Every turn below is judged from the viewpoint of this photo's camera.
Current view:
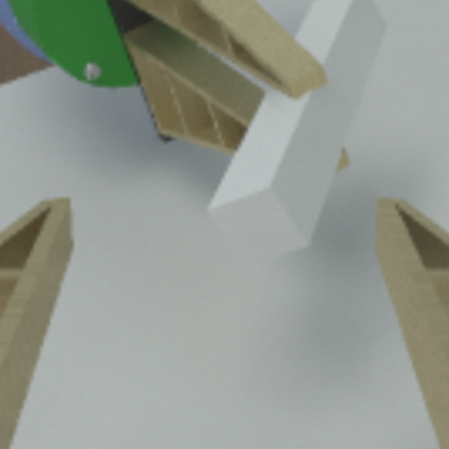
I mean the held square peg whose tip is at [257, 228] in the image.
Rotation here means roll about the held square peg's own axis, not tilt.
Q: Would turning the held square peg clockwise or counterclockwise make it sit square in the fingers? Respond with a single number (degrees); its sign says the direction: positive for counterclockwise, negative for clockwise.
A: -17
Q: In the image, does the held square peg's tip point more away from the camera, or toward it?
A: Toward
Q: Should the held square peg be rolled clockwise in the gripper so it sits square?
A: Yes
